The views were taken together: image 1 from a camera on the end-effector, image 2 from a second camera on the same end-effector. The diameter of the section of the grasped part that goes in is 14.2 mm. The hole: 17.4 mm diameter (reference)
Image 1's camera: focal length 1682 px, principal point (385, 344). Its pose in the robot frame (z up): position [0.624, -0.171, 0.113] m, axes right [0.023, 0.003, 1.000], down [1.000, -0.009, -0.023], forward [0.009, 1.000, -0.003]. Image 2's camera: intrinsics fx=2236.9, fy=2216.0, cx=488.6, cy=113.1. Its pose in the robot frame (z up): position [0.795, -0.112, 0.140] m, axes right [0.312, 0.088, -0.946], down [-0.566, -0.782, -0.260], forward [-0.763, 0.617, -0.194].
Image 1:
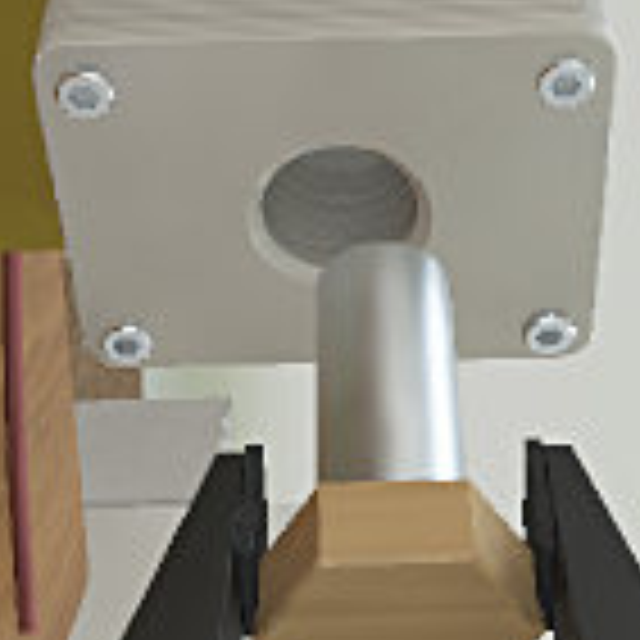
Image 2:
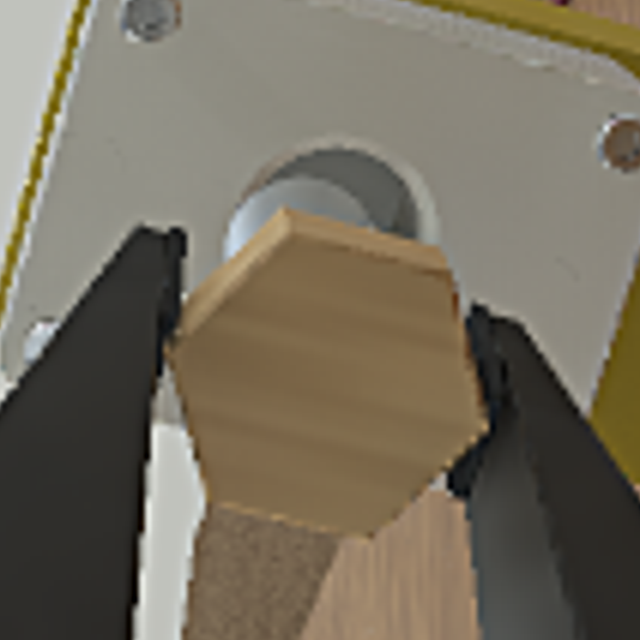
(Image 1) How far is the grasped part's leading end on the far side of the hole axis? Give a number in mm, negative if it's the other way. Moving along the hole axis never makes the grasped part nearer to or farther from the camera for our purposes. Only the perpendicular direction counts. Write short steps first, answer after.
Image 1: tip at (382, 288), hole at (339, 219)
Image 2: tip at (300, 247), hole at (336, 234)
Let g be the gap along the axis, d the offset away from image 1's camera, and s the offset to the right in image 1
s ≈ 4.6 mm
In image 1 it looks 7.2 mm out along the axis: 0.63 g + 0.77 d - 0.02 s = 7.2
In image 2 it looks 0.1 mm out along the axis: 0.25 g - 0.78 d - 0.57 s = 0.1
Solving: g = 11.4 mm, d = 0.2 mm
Answer: +0.2
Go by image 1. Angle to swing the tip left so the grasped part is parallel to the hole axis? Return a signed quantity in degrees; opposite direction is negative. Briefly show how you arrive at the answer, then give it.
Tip at (382, 288)
30 mm back along its center line: (392, 502)
If it were straight, that would be at (385, 501)
The difference has a component of 6.7 px right
At about 10.72 px/mm, that's 6.7 / 10.72 = 0.6 mm
Its tail end leans asin(0.6 / 30) = 1° that way, so its tip points left
Answer: -1
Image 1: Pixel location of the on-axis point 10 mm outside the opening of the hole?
(339, 278)
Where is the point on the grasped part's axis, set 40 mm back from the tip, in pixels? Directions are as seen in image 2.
(325, 368)
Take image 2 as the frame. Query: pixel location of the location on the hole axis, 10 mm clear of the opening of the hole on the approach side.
(344, 259)
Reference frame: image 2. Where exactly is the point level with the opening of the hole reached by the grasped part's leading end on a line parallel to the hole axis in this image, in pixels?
(293, 220)
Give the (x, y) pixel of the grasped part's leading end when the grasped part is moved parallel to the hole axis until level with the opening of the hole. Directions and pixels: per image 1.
(381, 220)
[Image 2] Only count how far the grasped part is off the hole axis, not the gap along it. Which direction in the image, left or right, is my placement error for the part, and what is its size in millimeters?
Left, 4.3 mm
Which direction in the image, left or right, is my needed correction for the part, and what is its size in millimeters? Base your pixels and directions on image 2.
Right, 4.3 mm
